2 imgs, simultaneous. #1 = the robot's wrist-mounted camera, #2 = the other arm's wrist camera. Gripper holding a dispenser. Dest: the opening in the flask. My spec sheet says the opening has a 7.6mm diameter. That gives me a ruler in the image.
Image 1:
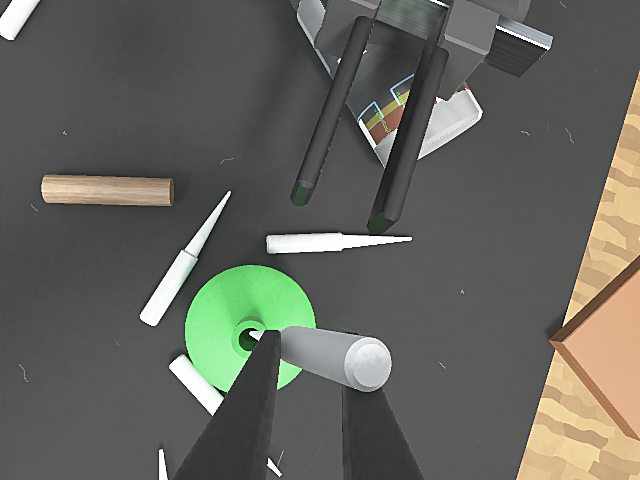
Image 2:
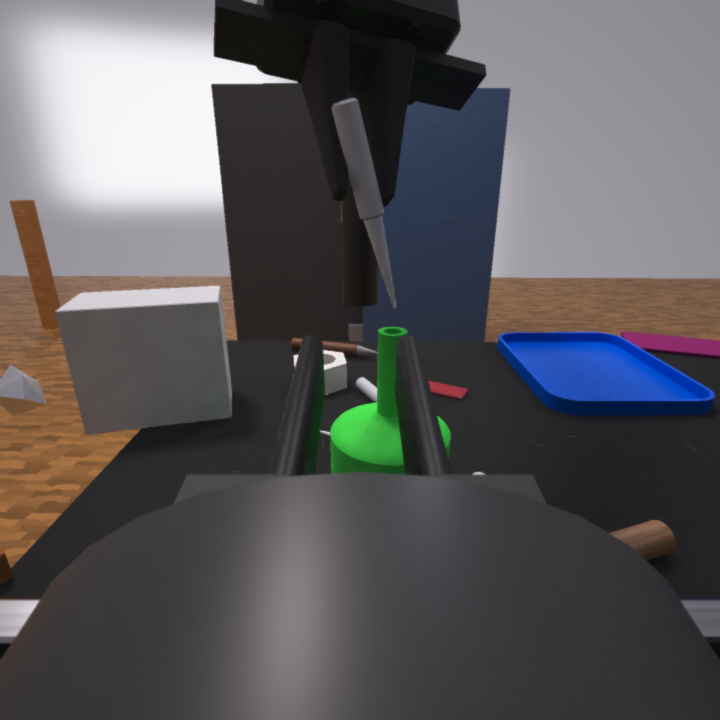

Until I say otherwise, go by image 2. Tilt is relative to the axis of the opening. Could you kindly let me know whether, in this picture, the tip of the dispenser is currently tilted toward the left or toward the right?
The tip is tilted toward the right.
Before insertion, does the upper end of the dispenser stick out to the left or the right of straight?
left
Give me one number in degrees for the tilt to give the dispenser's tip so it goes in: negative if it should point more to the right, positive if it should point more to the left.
+15°
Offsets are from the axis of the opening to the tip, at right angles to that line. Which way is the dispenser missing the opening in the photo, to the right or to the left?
It's missing it to the right.
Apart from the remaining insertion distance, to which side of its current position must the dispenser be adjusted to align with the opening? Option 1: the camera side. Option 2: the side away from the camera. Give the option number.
2
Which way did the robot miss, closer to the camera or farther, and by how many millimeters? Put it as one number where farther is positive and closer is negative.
-2.8 mm
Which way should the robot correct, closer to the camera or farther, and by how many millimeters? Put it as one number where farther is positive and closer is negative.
+2.8 mm
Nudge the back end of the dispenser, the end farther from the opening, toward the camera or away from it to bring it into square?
Away from it
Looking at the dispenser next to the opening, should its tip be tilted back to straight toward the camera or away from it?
Its tip should be tilted back toward the camera.
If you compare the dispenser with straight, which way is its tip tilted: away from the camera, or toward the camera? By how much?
Away from the camera, 7 degrees
